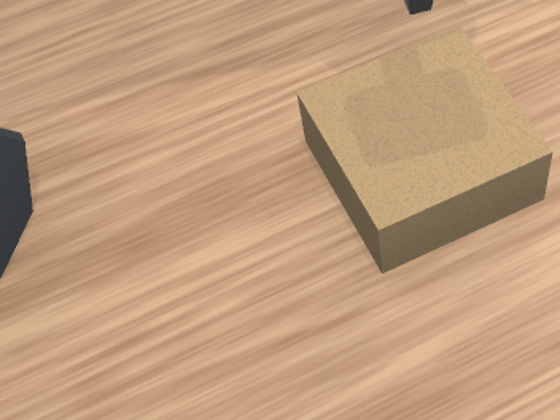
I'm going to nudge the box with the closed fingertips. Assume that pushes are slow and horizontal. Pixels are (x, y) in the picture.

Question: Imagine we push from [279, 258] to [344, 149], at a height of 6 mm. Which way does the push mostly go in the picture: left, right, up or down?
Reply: up

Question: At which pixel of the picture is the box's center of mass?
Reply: [422, 146]

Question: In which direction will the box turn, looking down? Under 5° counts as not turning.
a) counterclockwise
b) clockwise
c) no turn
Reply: b
